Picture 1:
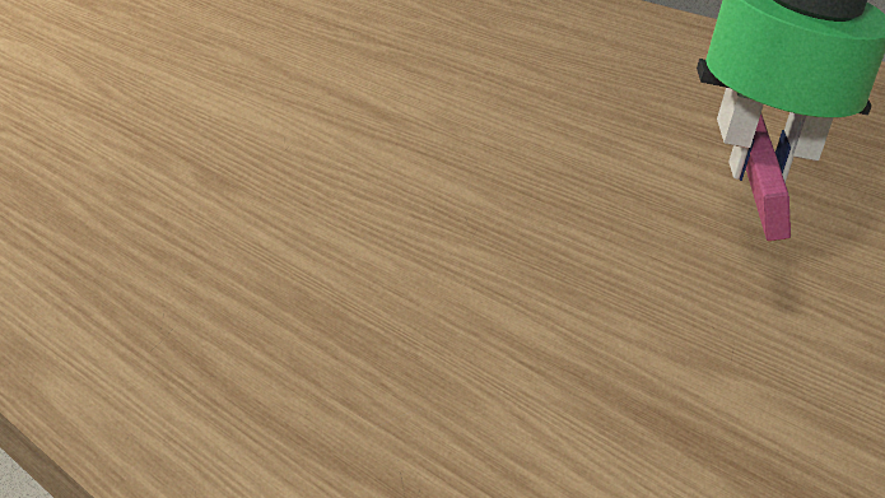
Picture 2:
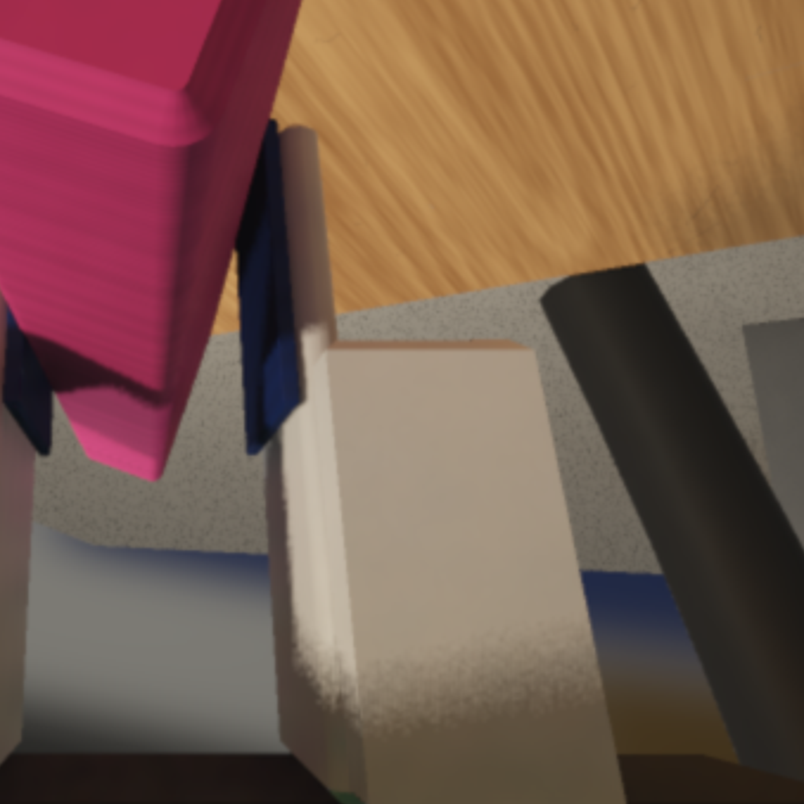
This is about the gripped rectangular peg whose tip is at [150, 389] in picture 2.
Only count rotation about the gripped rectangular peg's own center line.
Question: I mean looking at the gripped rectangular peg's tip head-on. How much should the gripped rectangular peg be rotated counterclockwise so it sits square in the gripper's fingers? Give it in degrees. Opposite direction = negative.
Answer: -20
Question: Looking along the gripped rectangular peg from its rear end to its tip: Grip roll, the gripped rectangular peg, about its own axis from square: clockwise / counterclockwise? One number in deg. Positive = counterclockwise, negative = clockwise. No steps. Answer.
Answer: -20
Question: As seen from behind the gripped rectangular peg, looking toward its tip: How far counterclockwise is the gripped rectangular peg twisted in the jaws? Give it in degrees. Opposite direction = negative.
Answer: -20
